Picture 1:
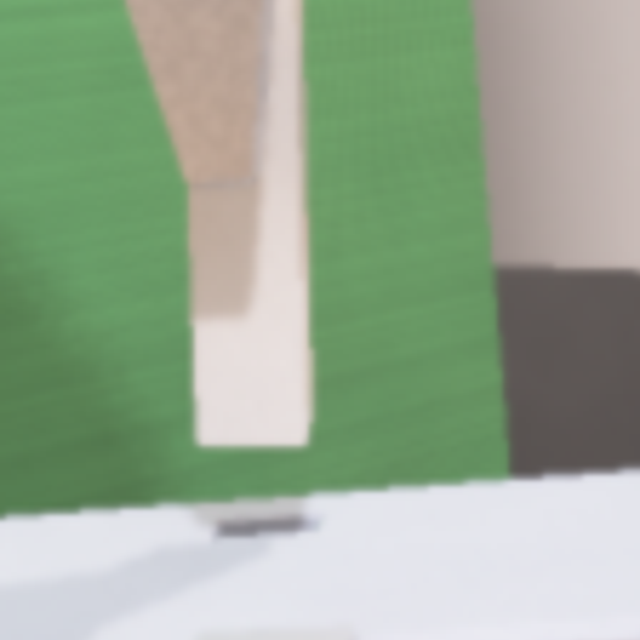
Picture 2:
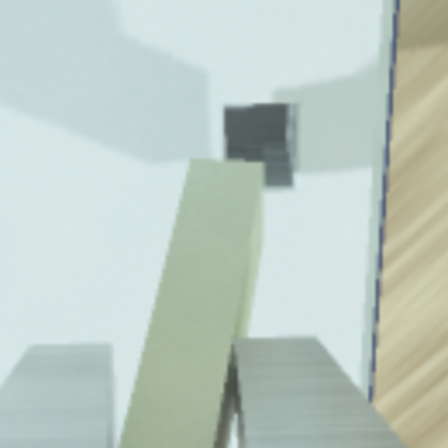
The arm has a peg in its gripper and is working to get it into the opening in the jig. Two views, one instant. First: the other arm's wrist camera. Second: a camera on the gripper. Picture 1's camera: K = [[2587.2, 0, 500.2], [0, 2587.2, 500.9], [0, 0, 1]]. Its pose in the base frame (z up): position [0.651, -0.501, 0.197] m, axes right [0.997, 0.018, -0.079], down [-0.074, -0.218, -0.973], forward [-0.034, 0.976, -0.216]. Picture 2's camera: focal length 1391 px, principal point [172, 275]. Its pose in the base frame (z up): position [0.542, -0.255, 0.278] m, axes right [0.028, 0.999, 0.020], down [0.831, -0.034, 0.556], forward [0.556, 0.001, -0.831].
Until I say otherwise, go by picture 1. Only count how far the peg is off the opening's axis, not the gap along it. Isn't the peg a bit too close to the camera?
Yes
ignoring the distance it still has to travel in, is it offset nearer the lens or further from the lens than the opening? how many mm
nearer the lens, 4.3 mm
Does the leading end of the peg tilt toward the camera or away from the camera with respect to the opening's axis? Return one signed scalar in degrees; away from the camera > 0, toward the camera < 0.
+10.6
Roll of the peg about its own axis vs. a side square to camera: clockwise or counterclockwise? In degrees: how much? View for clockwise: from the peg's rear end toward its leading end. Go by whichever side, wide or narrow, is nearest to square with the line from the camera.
Clockwise, 6.3 deg
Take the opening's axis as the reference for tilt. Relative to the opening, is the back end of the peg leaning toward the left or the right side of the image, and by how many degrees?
Toward the right side, 3.8 degrees
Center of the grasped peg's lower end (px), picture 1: [255, 430]
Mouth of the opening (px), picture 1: [266, 525]
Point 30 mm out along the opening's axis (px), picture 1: [236, 232]
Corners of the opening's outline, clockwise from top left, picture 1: [218, 520], [323, 512], [316, 530], [208, 538]
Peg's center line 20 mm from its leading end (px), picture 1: [249, 236]
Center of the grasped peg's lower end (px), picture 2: [227, 201]
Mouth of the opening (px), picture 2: [260, 148]
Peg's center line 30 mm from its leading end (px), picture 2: [187, 395]
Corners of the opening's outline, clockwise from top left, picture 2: [224, 106], [297, 104], [295, 189], [225, 191]
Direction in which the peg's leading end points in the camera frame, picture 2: [0.15, -0.63, 0.77]
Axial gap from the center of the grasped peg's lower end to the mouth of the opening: 10.7 mm
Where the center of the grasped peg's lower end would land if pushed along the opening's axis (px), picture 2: [222, 152]
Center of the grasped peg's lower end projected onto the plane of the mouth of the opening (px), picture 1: [265, 534]
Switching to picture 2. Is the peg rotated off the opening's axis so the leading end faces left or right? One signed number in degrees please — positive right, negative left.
+10.5
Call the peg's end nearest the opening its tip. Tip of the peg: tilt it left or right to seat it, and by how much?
Left by 10.5°
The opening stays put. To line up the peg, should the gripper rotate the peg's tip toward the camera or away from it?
Rotate the tip 4.1° away from the camera.
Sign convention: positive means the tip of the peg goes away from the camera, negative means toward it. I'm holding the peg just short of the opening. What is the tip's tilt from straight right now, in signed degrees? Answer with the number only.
-4.1
